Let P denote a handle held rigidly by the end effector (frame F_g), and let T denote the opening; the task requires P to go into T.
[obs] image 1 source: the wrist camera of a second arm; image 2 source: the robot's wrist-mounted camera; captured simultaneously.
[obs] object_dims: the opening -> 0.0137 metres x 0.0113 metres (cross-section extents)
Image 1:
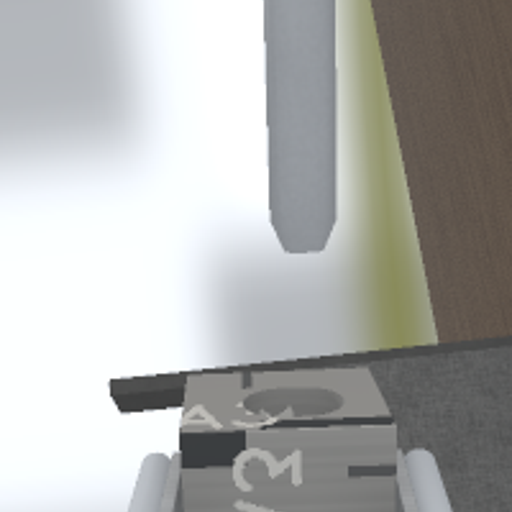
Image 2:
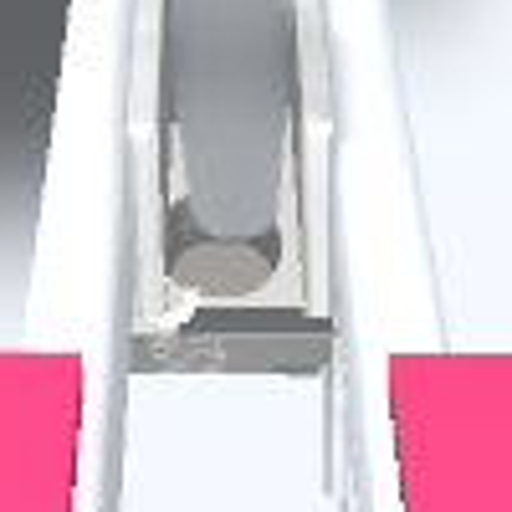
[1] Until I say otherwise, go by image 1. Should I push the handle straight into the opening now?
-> Yes. It's lined up and straight, so push it straight in.
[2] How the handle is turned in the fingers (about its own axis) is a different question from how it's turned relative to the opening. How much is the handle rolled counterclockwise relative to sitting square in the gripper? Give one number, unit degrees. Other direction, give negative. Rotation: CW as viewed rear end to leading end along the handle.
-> 0
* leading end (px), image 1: [304, 250]
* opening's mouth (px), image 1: [293, 401]
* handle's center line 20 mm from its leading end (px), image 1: [300, 87]
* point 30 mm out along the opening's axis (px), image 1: [288, 176]
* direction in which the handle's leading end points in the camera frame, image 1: [0.05, 0.96, 0.29]
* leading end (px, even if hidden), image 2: [234, 211]
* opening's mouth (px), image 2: [219, 243]
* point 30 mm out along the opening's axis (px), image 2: [214, 192]
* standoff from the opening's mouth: 20.6 mm
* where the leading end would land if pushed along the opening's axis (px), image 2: [235, 245]
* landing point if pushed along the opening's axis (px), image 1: [307, 401]
